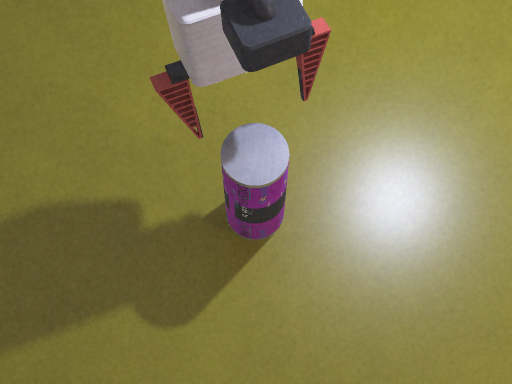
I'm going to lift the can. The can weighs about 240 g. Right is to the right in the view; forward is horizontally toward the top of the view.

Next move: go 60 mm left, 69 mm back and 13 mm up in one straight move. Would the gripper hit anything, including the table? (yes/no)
no
